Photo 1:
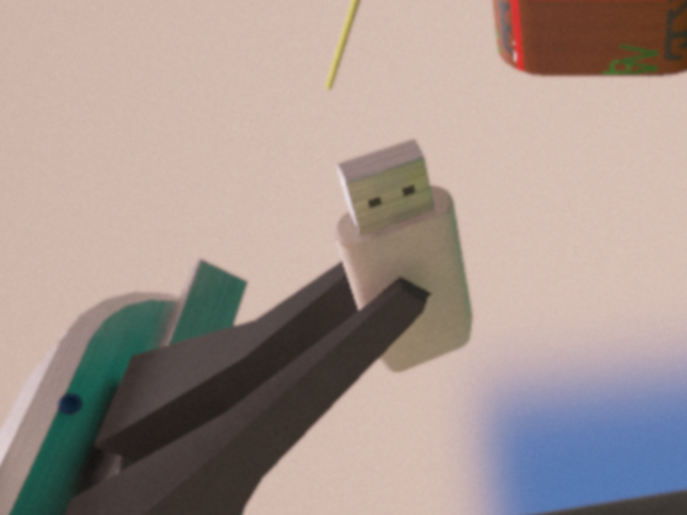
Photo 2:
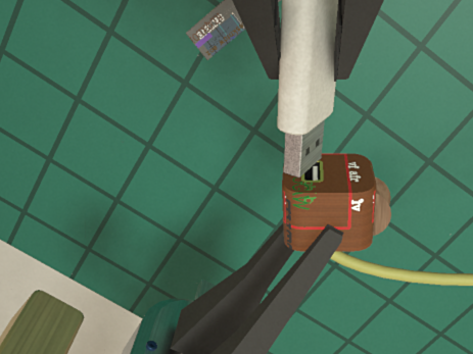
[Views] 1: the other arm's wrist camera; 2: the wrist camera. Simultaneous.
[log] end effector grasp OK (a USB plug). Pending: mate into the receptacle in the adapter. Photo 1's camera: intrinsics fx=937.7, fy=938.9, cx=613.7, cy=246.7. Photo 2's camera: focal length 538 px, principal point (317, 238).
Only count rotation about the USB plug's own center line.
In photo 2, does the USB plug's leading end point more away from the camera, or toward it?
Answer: Away
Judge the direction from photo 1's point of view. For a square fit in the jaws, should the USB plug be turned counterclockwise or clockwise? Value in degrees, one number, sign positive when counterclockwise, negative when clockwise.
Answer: -27
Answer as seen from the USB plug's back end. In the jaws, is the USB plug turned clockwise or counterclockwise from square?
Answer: Clockwise
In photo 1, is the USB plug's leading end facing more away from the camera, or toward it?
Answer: Toward
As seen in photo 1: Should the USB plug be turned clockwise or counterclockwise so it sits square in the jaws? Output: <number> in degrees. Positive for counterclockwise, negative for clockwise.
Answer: -27
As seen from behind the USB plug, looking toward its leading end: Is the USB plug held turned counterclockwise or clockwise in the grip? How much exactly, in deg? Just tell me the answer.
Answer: 27° clockwise
